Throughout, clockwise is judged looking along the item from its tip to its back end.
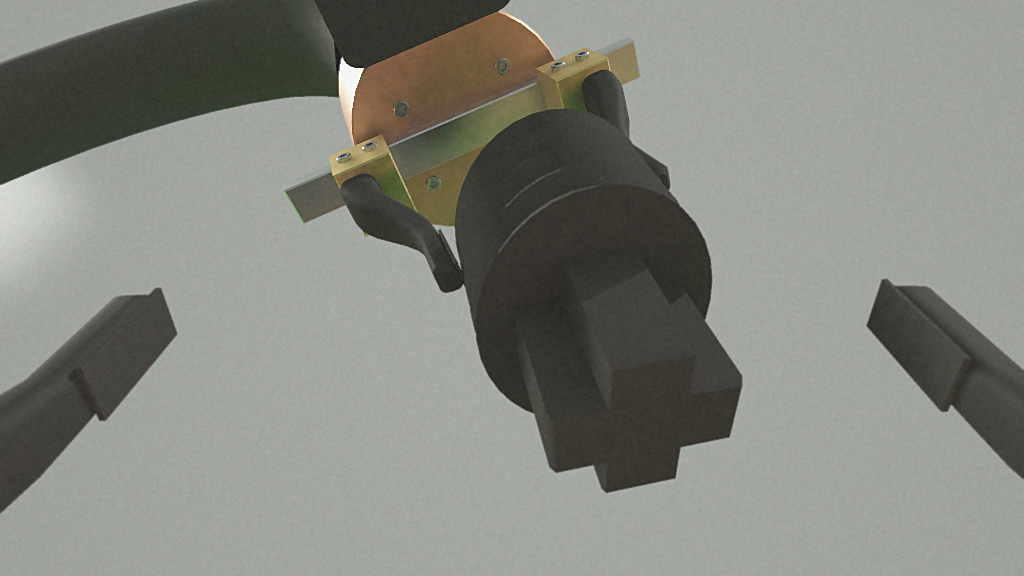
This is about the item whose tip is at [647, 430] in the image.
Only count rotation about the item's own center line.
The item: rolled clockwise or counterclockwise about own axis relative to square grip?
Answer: Clockwise
